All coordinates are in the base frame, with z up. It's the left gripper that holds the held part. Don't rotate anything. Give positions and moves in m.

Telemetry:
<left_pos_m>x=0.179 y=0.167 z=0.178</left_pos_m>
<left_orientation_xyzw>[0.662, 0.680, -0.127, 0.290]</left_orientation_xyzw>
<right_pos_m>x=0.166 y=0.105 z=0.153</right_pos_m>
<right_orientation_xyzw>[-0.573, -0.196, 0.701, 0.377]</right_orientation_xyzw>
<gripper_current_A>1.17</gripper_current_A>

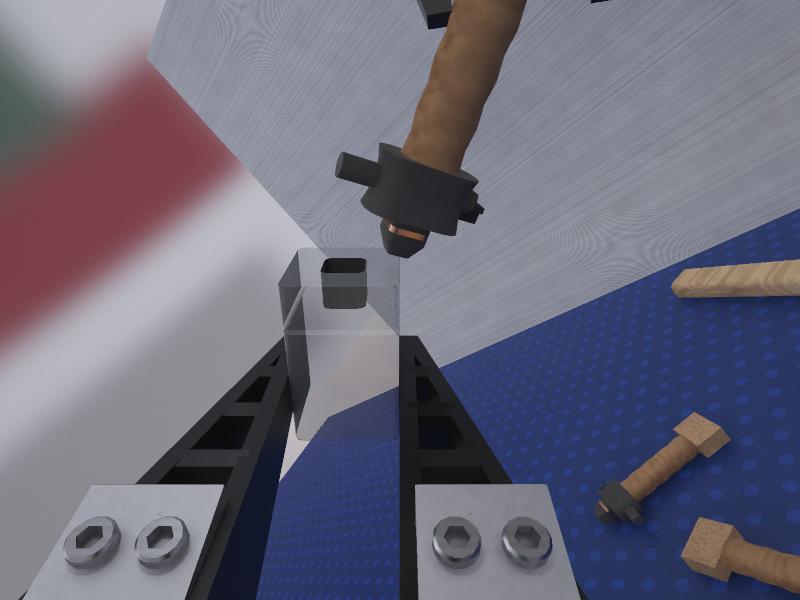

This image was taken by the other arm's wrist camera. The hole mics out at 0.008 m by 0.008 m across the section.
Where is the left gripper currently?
x=0.179 y=0.167 z=0.178
